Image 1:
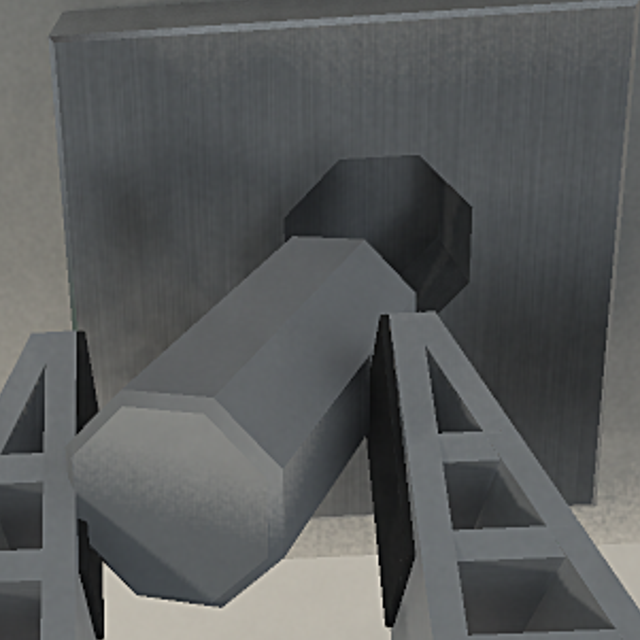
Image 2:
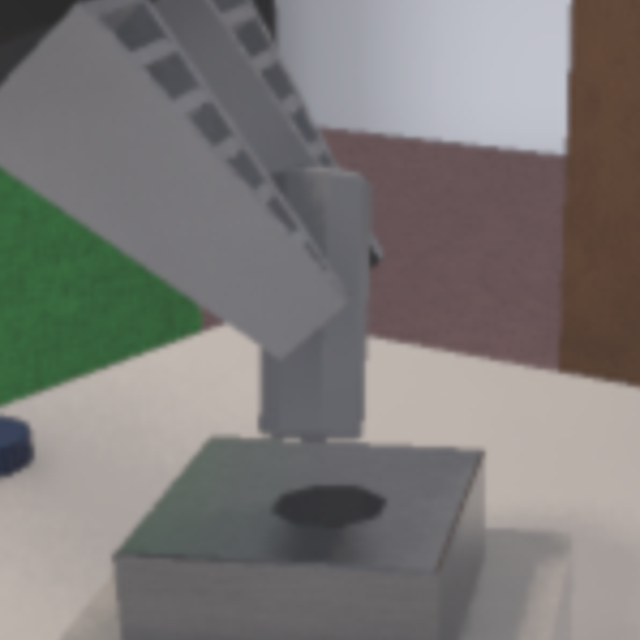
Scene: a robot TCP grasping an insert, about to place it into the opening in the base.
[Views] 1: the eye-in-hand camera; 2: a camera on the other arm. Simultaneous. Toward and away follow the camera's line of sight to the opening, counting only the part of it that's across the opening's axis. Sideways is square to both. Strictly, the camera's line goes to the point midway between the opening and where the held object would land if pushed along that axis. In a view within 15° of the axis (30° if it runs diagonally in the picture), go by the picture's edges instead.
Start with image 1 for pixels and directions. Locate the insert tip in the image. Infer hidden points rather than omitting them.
[331, 320]

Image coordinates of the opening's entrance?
[377, 250]

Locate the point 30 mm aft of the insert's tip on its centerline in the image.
[214, 454]

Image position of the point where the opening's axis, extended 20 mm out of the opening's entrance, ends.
[411, 316]

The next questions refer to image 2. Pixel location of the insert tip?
[311, 438]

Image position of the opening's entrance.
[329, 505]

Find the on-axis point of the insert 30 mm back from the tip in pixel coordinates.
[317, 236]

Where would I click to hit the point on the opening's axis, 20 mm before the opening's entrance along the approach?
[323, 378]

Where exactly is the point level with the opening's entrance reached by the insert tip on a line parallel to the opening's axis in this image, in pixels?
[313, 492]

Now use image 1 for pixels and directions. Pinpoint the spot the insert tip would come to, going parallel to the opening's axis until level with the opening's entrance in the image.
[321, 292]

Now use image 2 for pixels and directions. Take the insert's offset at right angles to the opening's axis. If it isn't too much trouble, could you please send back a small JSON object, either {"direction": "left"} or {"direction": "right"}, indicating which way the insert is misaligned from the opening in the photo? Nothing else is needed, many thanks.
{"direction": "left"}

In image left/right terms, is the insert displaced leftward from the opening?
Yes

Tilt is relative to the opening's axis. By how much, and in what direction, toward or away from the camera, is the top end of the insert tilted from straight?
21° away from the camera

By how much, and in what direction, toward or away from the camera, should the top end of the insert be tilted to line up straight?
21° toward the camera

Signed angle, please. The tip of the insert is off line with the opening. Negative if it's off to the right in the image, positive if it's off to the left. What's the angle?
4°

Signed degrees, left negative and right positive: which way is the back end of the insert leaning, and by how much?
+4°

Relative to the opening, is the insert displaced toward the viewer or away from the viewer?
Away from the viewer

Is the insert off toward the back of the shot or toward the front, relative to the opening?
Toward the back

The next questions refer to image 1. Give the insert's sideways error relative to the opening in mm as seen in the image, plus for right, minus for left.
-6.1 mm

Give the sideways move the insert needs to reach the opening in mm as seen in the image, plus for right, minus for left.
+6.1 mm

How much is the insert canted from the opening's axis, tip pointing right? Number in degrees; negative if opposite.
20

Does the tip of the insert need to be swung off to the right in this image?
No.

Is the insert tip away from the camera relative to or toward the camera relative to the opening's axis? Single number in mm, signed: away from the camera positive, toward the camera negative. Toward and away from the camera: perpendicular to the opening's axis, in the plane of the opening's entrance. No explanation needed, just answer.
1.4

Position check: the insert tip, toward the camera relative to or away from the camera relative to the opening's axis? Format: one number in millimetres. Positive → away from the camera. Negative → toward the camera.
1.4
